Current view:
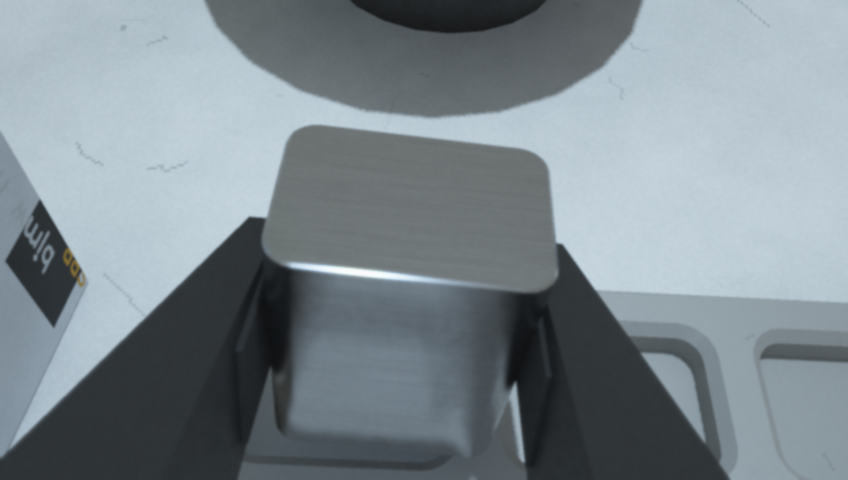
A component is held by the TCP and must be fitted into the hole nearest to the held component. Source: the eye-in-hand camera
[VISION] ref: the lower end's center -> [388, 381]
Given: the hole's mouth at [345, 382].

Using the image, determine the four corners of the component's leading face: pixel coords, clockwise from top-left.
[295, 311], [491, 331], [492, 460], [270, 439]
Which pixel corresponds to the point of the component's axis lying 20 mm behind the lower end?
[399, 307]
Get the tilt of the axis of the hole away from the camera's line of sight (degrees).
24°
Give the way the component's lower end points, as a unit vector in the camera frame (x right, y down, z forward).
[-0.11, 0.65, 0.75]
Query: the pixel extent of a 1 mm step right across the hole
6.3
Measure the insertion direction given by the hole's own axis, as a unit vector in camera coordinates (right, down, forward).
[-0.05, 0.57, 0.82]
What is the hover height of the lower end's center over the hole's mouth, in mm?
4 mm
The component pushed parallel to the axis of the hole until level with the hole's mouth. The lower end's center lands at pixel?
[388, 391]
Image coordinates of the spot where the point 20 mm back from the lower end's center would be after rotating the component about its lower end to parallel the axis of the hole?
[390, 319]
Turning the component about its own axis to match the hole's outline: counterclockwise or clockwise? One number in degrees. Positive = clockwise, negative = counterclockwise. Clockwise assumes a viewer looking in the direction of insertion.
-2
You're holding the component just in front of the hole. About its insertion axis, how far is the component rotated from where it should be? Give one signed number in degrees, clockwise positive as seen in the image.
+2°
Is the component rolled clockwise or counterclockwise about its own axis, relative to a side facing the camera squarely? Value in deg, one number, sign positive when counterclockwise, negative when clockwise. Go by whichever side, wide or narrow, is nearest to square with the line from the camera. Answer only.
3
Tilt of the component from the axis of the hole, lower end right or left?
left
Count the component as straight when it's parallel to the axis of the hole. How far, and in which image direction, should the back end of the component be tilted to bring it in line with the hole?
4° to the left
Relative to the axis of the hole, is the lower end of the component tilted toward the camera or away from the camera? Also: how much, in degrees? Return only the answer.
toward, 5°
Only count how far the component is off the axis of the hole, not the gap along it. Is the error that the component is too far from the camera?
No
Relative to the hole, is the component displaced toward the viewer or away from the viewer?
Toward the viewer
